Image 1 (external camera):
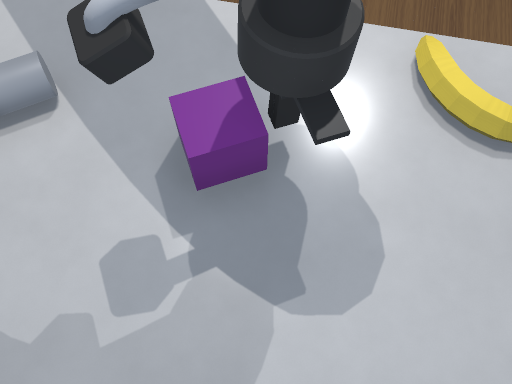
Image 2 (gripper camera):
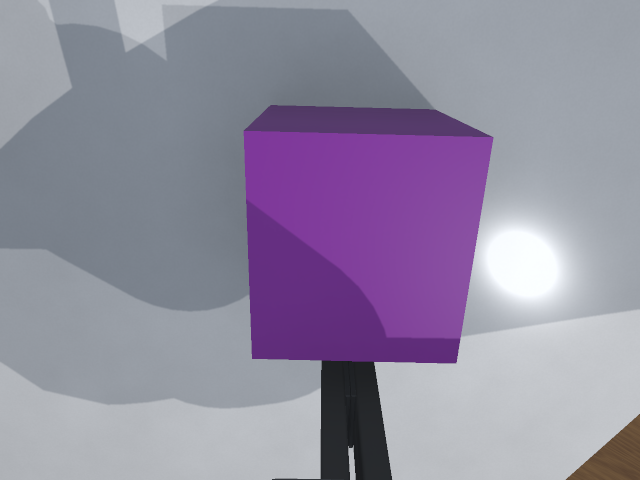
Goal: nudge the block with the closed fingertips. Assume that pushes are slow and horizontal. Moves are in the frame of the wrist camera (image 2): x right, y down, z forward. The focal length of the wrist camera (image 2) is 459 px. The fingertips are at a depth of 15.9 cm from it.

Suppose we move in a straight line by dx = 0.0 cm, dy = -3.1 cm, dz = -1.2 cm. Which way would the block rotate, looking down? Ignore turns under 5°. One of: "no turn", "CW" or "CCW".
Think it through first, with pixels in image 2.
The push goes from (345, 361) to (348, 274).
In image 2, it goes mostly up.
The center of mass is at (353, 220).
The push's line passes through the center of mass.
Pushing up, through the center of mass, slides it with almost no turn.
Answer: no turn

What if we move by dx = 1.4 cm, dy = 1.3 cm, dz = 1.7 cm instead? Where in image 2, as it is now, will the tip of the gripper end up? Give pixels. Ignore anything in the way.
(379, 384)

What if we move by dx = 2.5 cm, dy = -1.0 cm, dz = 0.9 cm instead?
(411, 326)
